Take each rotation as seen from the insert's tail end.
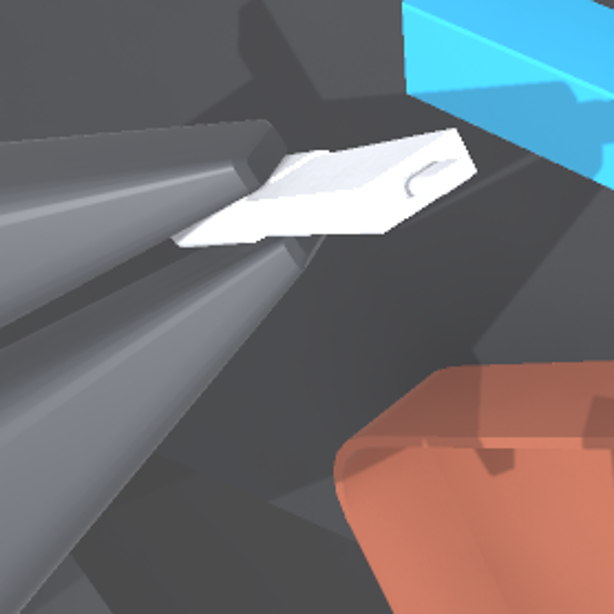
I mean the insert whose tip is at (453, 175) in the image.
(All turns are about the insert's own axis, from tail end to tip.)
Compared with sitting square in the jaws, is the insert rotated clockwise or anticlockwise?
anticlockwise
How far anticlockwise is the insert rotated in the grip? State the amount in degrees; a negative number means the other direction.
5
